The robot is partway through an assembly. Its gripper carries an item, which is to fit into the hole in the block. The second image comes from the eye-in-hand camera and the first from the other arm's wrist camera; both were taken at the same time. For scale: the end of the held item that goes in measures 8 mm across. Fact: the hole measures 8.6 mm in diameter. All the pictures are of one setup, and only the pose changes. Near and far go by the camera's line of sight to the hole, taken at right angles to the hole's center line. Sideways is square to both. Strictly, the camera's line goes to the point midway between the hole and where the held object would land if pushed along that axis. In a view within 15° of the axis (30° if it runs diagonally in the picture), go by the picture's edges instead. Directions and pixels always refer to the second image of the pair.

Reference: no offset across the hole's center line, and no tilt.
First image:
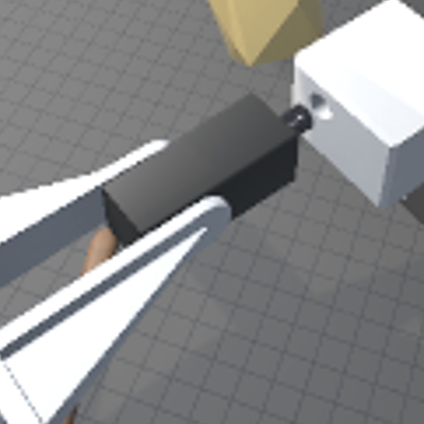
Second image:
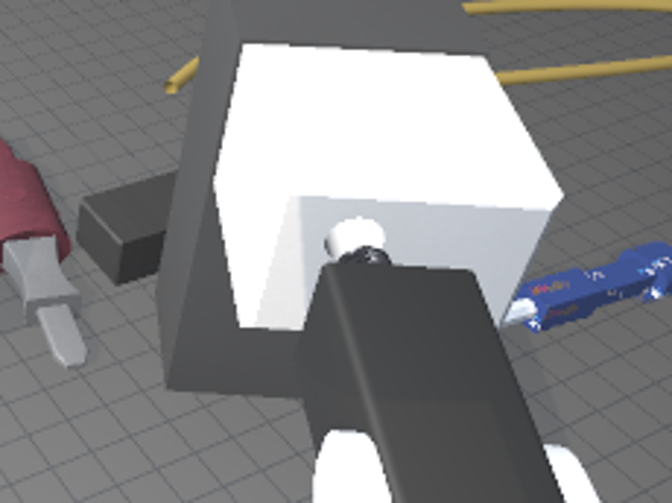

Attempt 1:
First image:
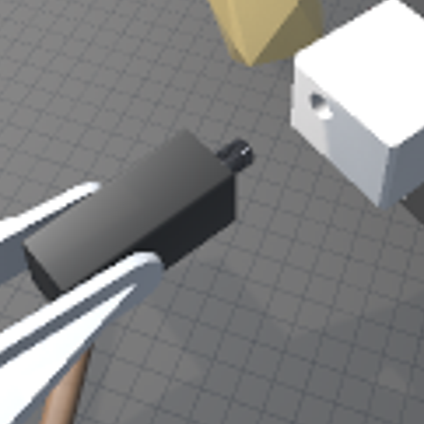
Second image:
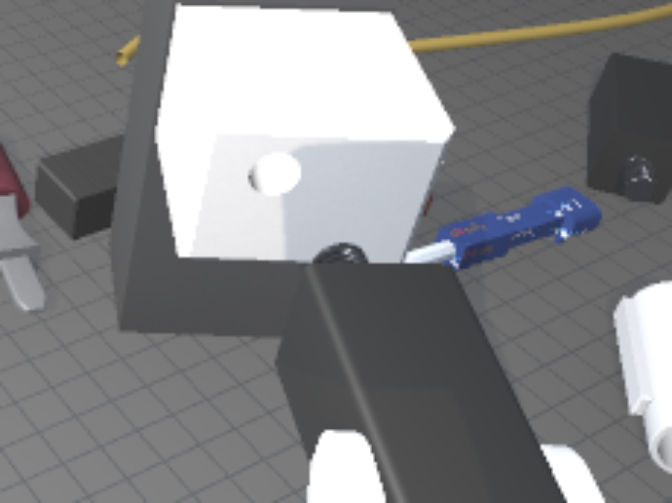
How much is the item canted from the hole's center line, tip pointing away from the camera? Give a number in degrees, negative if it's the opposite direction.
-1.4
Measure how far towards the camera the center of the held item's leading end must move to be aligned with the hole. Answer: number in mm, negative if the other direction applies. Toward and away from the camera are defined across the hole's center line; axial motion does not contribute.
-4.0
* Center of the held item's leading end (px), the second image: (337, 262)

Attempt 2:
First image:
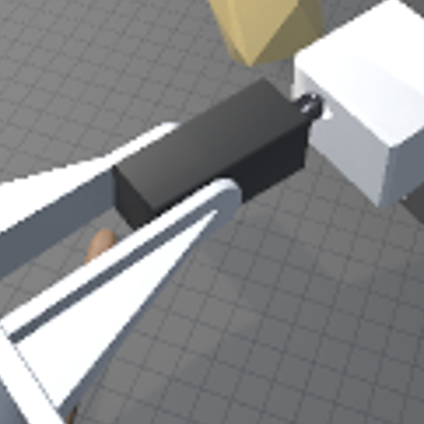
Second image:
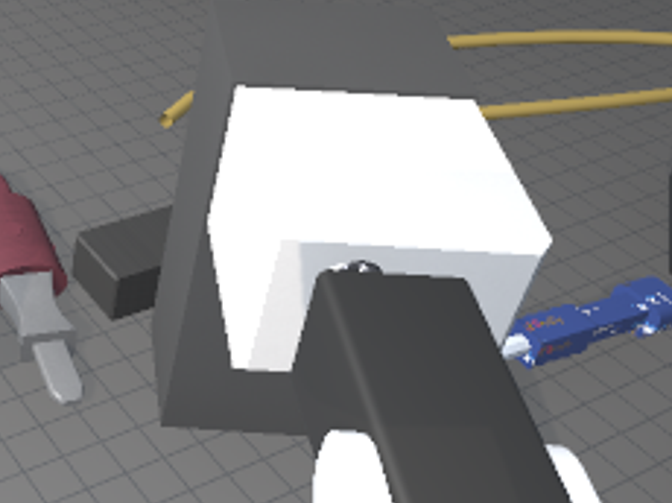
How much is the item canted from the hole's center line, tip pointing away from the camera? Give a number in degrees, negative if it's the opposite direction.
3.1
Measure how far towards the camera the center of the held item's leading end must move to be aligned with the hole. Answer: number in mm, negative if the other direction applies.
-2.5
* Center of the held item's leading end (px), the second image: (356, 281)
